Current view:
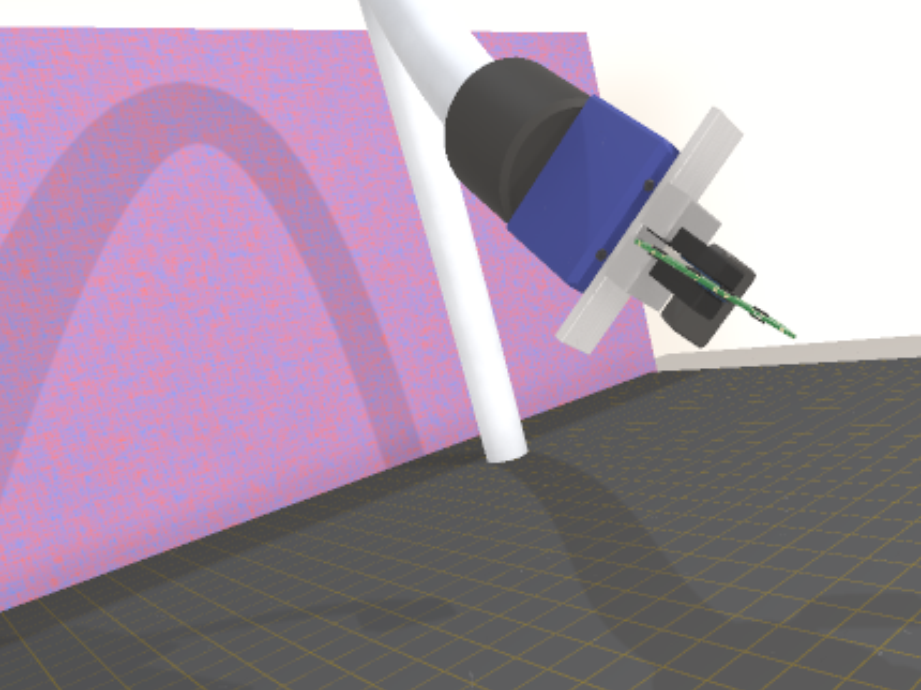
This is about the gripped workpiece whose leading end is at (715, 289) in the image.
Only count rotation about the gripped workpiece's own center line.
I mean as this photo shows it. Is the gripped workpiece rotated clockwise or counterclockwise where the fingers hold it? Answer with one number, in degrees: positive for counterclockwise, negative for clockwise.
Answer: +5
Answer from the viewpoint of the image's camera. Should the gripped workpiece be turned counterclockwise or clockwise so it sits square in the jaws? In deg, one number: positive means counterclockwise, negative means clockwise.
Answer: -5
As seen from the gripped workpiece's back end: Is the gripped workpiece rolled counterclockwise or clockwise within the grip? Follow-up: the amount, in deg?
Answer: Clockwise, 5°
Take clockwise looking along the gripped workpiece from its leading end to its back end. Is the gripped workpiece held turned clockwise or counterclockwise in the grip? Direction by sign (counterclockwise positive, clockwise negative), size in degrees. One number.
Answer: +5
